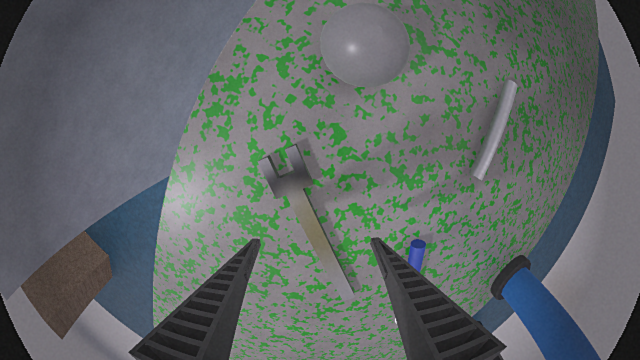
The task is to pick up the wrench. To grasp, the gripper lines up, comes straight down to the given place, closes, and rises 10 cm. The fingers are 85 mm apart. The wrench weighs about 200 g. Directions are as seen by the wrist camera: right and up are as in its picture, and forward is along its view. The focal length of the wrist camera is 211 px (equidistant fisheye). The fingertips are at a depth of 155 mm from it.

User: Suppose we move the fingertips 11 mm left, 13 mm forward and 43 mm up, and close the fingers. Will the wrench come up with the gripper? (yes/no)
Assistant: yes

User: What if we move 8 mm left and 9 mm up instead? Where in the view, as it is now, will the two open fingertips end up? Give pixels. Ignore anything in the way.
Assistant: [250, 230] and [360, 230]

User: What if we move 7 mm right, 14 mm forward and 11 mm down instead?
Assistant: [273, 250] and [373, 248]

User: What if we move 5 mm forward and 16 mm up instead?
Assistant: [261, 220] and [369, 219]

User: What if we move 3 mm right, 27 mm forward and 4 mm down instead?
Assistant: [272, 237] and [367, 236]
